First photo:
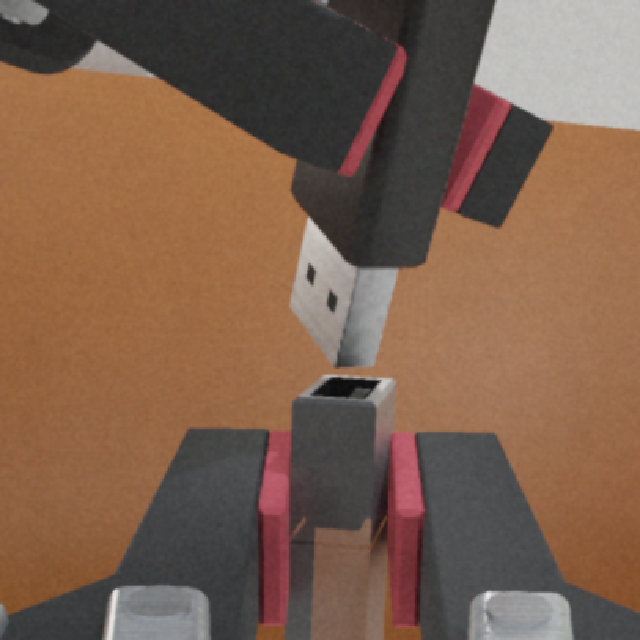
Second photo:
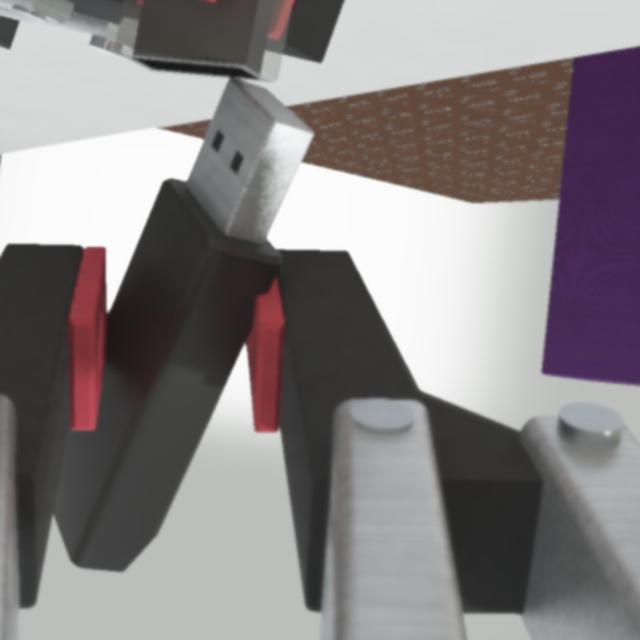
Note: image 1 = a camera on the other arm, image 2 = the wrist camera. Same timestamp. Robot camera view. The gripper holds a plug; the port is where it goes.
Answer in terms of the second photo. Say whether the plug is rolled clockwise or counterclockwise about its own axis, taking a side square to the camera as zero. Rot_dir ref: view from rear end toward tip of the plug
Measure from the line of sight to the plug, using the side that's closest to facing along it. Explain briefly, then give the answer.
Across its tip, its midline runs from (250, 96) to (290, 109)
Square to the camera, that would run from (248, 93) to (292, 112)
So it's rolled about 29° clockwise
Answer: clockwise

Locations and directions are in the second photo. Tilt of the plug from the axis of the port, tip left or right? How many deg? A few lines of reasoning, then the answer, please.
Tip at (270, 103)
50 mm back along its center line: (88, 525)
If it were straight, that would be at (172, 628)
The difference has a component of 102.8 px left
At about 9.96 px/mm, that's 102.8 / 9.96 = 10.3 mm
Its rear end leans asin(10.3 / 50) = 12° that way, so its tip points right
Answer: right, 12°

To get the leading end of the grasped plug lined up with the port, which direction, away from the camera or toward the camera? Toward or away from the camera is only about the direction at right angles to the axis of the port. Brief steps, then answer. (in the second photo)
The second photo: tip at (270, 103), port at (195, 68)
The first photo: tip at (330, 336), port at (347, 387)
Let g be the gap along the axis, d the offset away from the second photo's camera, and s the offset to the right in the second photo
s ≈ 7.8 mm
In the second photo it looks 1.8 mm out along the axis: 0.98 g + 0.18 d - 0.01 s = 1.8
In the first photo it looks -1.9 mm across the axis (right is positive): 0.81 d + 0.59 s = -1.9
Solving: g = 3.4 mm, d = -8.0 mm
Answer: away

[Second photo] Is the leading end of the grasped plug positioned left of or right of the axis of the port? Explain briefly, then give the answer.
Tip at (270, 103), port at (195, 68)
Gap along the axis ≈ 3.4 mm
Pushed straight in, it lands at (277, 68)
Its miss has a component of 80.5 px right
Scale that way ≈ 10.26 px/mm
Offset = 80.5 / 10.26 = 7.8 mm
Answer: right

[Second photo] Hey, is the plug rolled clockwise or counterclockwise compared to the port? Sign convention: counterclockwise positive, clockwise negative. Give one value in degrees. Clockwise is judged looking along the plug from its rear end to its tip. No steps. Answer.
36

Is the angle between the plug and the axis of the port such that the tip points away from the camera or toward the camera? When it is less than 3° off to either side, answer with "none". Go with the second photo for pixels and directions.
toward

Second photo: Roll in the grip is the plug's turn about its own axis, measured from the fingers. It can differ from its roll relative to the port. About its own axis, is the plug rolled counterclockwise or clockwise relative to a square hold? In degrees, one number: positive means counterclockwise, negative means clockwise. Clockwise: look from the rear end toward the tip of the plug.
-20

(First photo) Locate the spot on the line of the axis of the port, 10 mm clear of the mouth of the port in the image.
(352, 279)

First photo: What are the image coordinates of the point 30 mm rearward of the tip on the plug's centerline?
(398, 45)

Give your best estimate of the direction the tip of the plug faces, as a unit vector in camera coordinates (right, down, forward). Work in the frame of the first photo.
[-0.21, 0.80, 0.56]

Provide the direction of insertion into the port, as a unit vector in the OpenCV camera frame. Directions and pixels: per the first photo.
[-0.05, 0.98, 0.21]

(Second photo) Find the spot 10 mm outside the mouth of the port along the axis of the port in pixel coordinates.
(176, 165)

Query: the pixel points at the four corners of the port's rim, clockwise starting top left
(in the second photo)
(129, 57), (240, 67), (261, 80), (153, 69)

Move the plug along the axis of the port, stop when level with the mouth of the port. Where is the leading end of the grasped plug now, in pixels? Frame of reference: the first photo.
(329, 369)
